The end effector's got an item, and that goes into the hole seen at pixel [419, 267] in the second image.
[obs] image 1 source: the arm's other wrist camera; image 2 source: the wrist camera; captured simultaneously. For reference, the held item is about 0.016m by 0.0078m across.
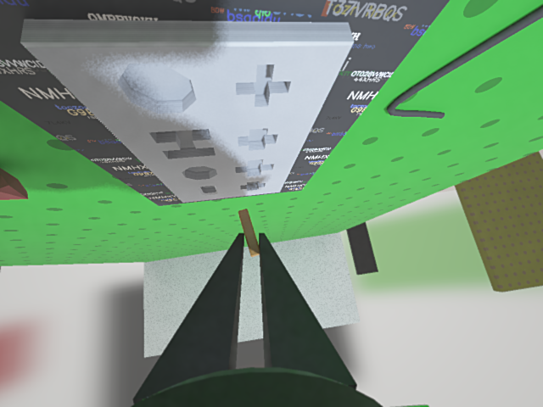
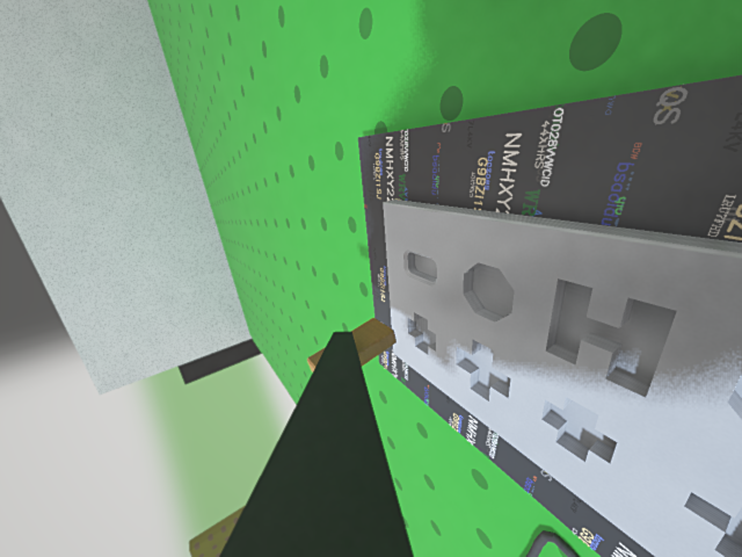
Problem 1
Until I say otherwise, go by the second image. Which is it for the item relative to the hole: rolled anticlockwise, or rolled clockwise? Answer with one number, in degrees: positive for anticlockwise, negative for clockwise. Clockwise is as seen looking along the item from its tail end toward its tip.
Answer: +2
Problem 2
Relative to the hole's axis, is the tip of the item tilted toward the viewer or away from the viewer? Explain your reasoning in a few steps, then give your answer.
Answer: Tip at (385, 329)
10 mm back along its center line: (367, 340)
If it were straight, that would be at (366, 337)
The difference has a component of 0.8 px away from the viewer
At about 0.96 px/mm, that's 0.8 / 0.96 = 0.8 mm
Its tail end leans asin(0.8 / 10) = 5° that way, so its tip points toward the viewer
So: toward
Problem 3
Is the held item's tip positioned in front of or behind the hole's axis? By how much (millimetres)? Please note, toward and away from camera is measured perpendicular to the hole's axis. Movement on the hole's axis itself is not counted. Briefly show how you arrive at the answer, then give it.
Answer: The second image: tip at (385, 329), hole at (419, 267)
The first image: tip at (242, 211), hole at (208, 190)
Let g be the gap along the axis, d the offset away from the second image's camera, and s the offset downward in the second image
s ≈ 19.5 mm
In the second image it looks 23.4 mm out along the axis: 0.79 g + 0.62 d - 0.06 s = 23.4
In the first image it looks 24.4 mm across the axis (right is positive): 0.65 d + 0.76 s = 24.4
Solving: g = 19.5 mm, d = 14.7 mm
So: behind, 14.7 mm
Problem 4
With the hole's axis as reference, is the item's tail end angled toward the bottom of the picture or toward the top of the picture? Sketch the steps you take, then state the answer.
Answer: Tip at (385, 329)
10 mm back along its center line: (367, 340)
If it were straight, that would be at (366, 337)
The difference has a component of 3.4 px toward the bottom of the picture
At about 2.35 px/mm, that's 3.4 / 2.35 = 1.4 mm
Its tail end leans asin(1.4 / 10) = 8° that way, so its tip points toward the top of the picture
So: down
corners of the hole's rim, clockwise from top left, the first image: (199, 187), (214, 186), (217, 193), (204, 195)
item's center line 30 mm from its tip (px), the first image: (253, 248)
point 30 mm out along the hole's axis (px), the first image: (212, 228)
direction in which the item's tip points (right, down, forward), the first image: [-0.31, -0.92, 0.23]
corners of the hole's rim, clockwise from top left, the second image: (405, 251), (434, 261), (434, 284), (406, 272)
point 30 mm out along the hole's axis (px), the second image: (362, 287)
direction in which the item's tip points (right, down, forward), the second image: [0.80, -0.43, 0.42]
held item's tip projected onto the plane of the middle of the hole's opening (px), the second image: (418, 314)
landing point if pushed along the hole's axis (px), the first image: (240, 188)
